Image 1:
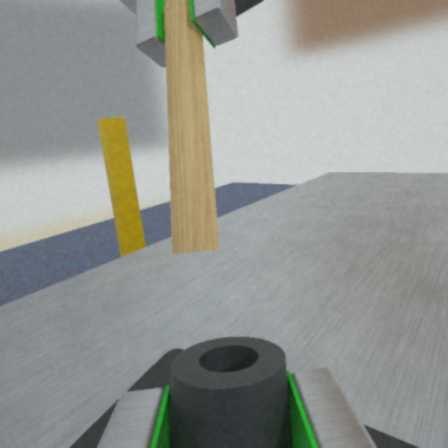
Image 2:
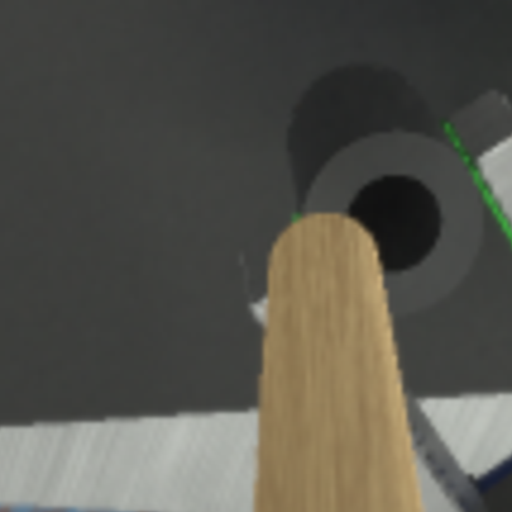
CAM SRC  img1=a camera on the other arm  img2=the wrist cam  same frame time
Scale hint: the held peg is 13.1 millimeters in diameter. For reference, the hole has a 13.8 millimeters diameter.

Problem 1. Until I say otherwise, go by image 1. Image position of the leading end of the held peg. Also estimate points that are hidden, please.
[196, 251]

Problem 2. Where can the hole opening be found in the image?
[228, 357]

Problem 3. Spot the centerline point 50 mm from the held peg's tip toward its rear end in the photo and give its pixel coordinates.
[187, 93]

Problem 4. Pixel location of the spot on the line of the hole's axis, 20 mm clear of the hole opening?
[225, 265]

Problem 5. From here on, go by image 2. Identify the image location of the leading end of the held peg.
[324, 268]

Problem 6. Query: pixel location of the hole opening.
[393, 223]

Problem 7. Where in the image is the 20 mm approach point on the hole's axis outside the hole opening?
[416, 283]

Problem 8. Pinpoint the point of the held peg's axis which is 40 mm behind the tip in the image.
[334, 463]

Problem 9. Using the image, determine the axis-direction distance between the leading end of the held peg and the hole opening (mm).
23 mm

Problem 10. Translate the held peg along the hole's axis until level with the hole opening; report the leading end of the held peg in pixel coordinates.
[310, 199]

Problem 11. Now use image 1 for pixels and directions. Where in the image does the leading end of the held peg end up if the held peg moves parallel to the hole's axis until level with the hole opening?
[197, 344]

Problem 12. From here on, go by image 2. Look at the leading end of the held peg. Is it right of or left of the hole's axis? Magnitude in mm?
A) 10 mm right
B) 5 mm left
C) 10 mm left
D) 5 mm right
C

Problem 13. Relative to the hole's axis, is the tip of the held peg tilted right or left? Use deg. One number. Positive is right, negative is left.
3

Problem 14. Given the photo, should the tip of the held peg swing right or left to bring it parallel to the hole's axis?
left

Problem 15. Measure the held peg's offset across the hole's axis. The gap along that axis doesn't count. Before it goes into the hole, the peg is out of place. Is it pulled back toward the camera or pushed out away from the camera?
Pulled back

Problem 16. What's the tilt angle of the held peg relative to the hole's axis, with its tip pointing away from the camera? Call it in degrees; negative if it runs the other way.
1

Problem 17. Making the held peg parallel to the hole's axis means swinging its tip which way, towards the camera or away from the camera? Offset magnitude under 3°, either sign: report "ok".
ok

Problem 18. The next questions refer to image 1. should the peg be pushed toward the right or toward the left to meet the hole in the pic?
toward the right

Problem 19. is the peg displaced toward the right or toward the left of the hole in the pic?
toward the left

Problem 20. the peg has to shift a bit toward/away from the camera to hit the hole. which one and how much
toward, 10 mm

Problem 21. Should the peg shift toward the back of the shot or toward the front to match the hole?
Toward the front
